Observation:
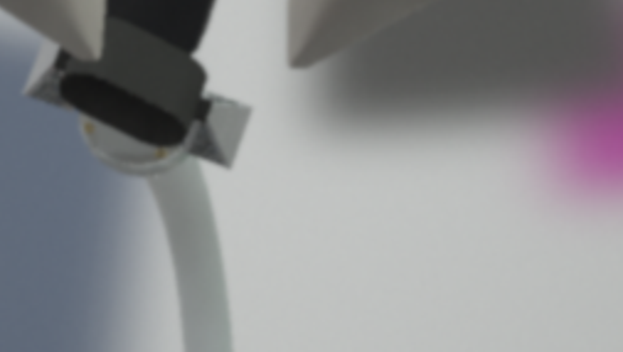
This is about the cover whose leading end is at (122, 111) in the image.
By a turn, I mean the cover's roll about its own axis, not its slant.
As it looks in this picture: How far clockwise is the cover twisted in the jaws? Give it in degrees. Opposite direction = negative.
+13

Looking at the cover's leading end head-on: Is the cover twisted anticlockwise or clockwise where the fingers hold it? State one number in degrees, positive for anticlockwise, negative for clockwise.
-13

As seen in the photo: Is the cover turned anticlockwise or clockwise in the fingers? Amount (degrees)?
13° clockwise
